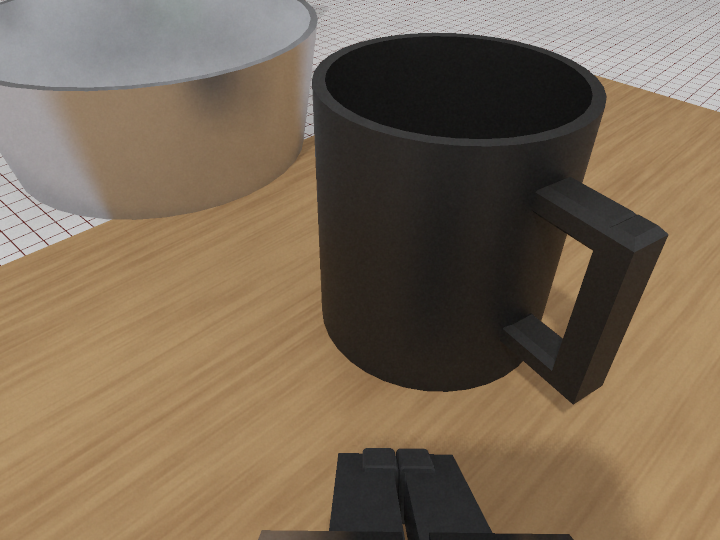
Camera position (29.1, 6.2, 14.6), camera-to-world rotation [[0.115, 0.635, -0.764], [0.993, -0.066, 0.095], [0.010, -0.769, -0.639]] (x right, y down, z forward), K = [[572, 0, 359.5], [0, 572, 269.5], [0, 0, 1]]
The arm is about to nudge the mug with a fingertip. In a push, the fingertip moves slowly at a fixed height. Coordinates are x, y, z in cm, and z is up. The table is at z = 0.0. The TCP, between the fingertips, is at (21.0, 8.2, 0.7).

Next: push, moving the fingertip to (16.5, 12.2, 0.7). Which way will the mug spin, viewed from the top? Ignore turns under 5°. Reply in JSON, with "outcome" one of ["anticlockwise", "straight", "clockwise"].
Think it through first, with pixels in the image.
The push goes from (395, 474) to (491, 338).
In the image, it goes mostly up.
The center of mass is at (450, 235). Projected to the push's height, it's at (441, 301).
The push's line passes right of the center of mass.
Pushing up, right of the center of mass, turns it counterclockwise.
Answer: {"outcome": "anticlockwise"}
